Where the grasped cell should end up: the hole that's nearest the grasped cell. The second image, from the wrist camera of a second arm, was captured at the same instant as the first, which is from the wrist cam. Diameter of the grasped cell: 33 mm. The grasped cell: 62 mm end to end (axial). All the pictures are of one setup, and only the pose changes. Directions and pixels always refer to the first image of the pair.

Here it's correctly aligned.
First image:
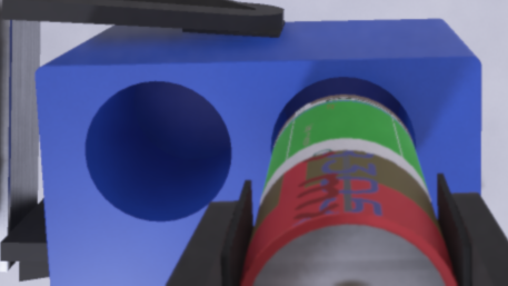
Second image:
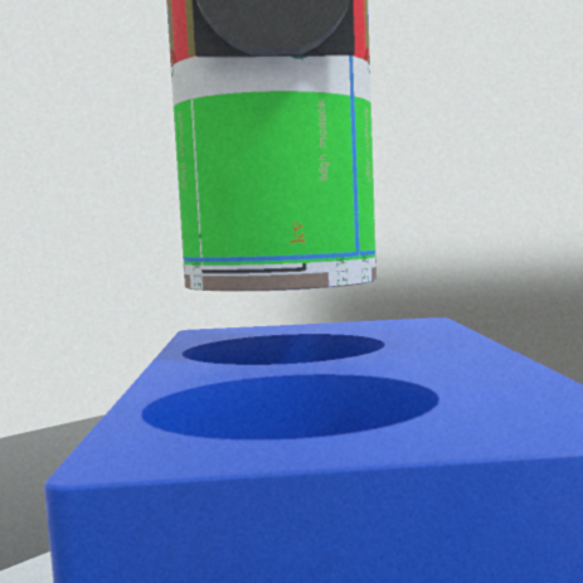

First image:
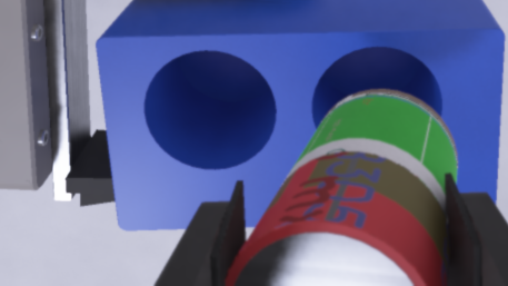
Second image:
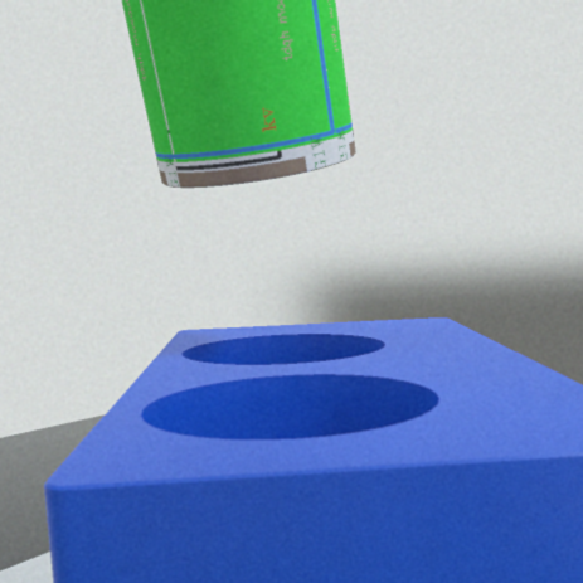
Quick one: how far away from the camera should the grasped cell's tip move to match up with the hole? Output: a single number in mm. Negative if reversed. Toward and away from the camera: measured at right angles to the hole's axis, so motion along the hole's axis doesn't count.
2.7
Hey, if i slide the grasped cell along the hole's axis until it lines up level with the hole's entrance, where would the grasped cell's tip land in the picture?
(376, 98)
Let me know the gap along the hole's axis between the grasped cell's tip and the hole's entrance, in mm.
31.0 mm

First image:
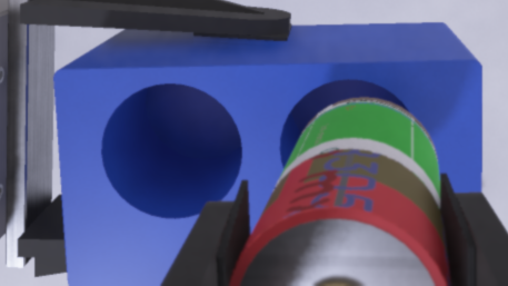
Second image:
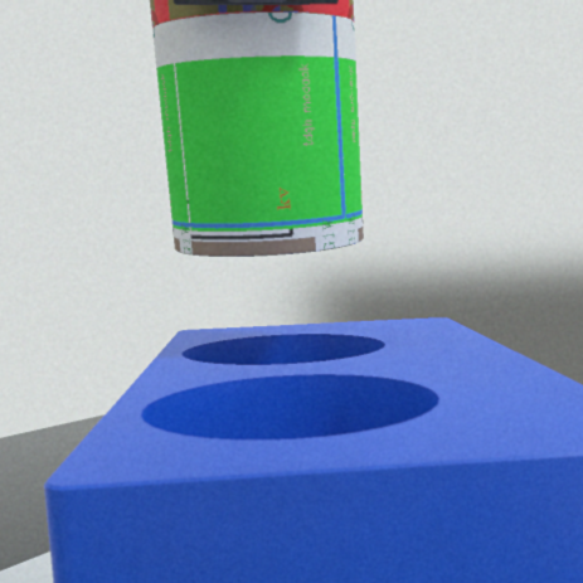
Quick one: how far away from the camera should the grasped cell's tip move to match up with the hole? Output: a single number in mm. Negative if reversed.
1.4
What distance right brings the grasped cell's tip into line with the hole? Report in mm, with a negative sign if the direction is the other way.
-3.4
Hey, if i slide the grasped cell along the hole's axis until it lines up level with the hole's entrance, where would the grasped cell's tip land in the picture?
(362, 141)
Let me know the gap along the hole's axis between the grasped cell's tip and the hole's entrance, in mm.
18.0 mm

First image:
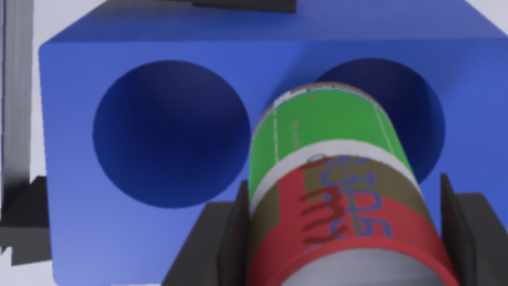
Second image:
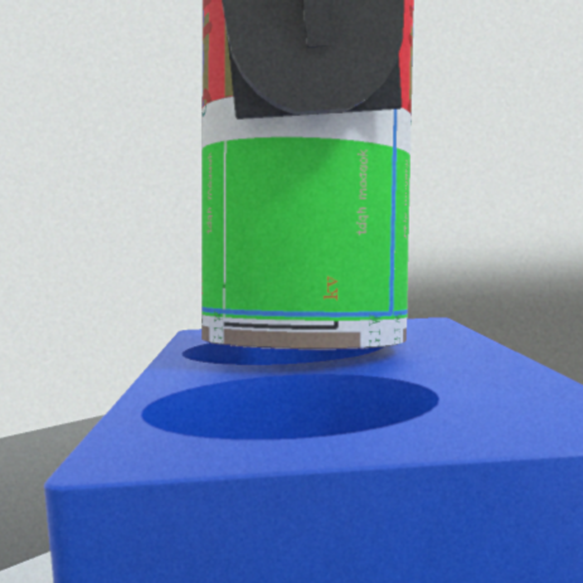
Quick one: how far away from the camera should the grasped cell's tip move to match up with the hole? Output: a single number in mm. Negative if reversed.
-1.4
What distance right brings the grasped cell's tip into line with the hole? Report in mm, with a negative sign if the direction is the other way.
11.0
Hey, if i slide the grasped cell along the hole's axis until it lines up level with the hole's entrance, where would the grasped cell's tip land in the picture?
(323, 146)
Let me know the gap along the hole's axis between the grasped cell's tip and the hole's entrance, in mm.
2.5 mm

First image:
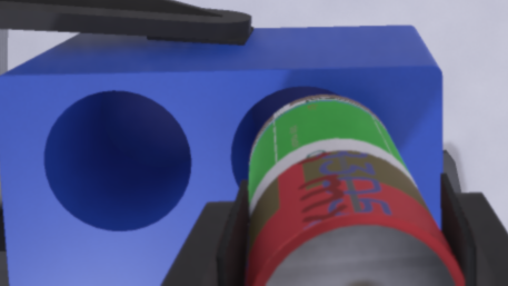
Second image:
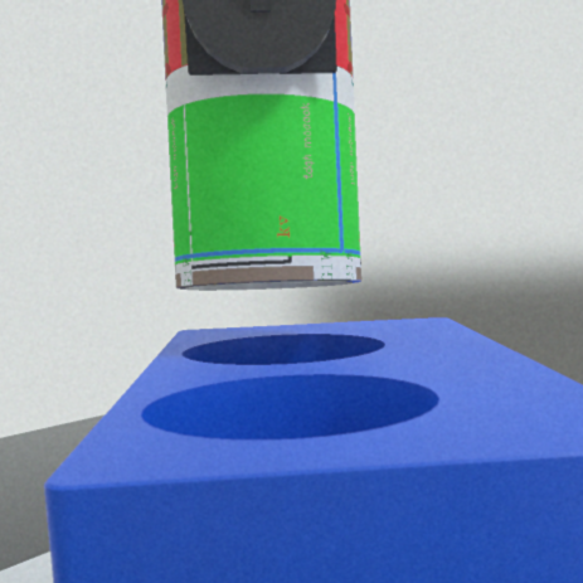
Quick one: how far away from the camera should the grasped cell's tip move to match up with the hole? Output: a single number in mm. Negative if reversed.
2.5
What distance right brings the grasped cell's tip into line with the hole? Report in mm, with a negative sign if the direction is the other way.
-4.5
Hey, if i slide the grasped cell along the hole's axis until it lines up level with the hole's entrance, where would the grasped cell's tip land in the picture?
(323, 148)
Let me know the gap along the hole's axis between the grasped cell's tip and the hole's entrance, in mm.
10.5 mm

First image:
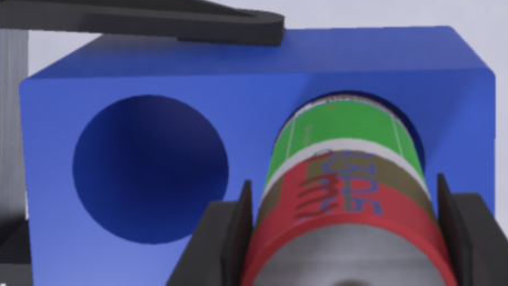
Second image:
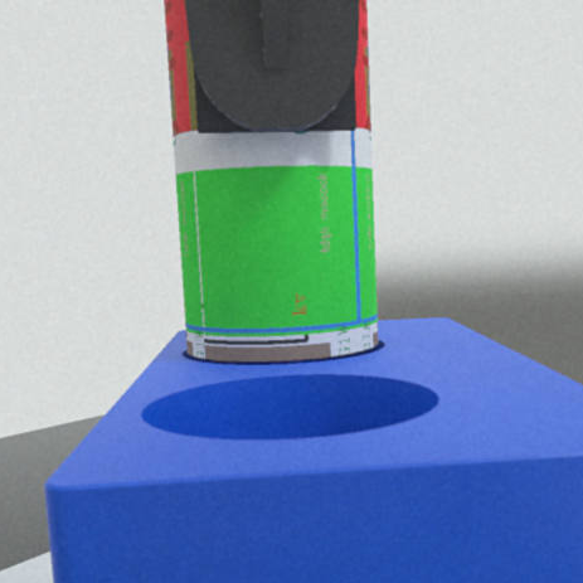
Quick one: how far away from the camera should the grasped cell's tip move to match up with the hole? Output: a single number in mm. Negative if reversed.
0.2
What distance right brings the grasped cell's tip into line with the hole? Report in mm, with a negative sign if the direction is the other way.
0.9
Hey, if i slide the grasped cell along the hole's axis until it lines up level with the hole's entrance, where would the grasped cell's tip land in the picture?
(344, 164)
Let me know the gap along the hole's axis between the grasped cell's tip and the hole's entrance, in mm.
0.2 mm
